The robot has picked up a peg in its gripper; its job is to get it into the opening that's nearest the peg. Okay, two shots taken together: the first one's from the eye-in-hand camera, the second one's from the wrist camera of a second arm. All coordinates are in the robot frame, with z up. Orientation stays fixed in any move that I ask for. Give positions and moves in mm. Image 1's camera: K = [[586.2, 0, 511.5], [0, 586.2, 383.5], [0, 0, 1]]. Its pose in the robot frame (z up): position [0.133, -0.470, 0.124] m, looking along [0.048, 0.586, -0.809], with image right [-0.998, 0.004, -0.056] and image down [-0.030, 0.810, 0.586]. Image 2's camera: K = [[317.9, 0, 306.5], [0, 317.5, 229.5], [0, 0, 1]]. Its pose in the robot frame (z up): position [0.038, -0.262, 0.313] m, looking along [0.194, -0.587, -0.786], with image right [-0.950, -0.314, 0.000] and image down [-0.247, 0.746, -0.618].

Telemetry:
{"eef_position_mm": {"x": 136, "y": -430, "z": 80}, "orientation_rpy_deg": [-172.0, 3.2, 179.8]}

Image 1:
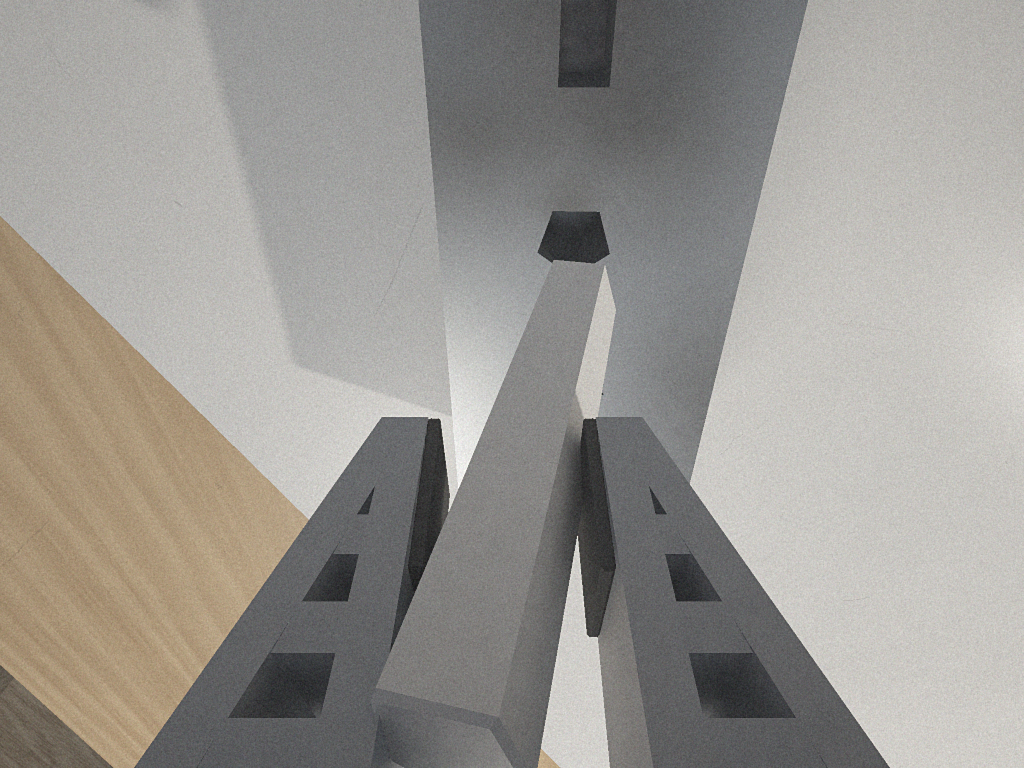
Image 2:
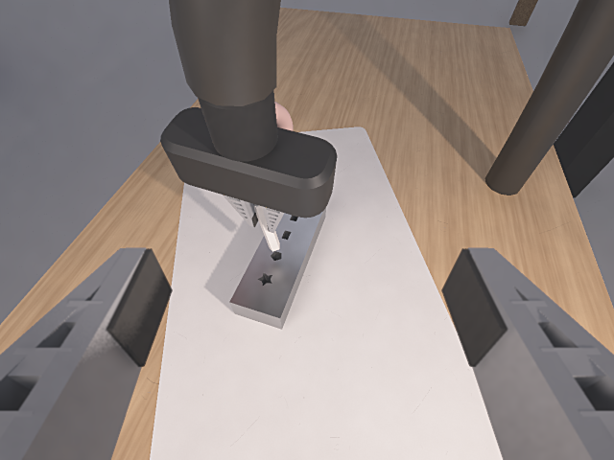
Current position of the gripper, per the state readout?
{"x": 136, "y": -430, "z": 80}
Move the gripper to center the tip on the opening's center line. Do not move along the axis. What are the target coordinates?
{"x": 136, "y": -431, "z": 80}
